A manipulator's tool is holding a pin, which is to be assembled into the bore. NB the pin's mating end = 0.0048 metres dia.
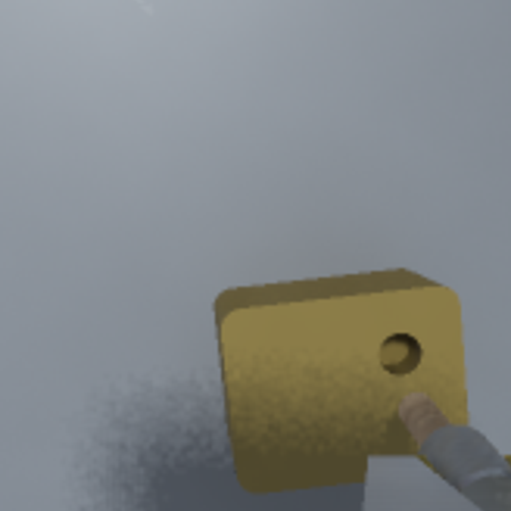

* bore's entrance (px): (400, 354)
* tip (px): (416, 408)
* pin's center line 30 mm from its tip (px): (476, 490)
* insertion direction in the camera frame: [0.00, -0.18, 0.98]
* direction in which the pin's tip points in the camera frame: [0.01, -0.24, 0.97]
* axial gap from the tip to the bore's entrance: 19.8 mm
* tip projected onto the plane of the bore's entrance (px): (386, 379)
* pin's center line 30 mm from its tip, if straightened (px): (479, 472)
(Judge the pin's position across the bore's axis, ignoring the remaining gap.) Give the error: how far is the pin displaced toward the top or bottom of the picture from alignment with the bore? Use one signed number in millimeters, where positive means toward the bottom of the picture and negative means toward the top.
+3.9 mm
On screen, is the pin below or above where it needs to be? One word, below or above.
below
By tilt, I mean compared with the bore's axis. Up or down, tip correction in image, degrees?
Down 4°
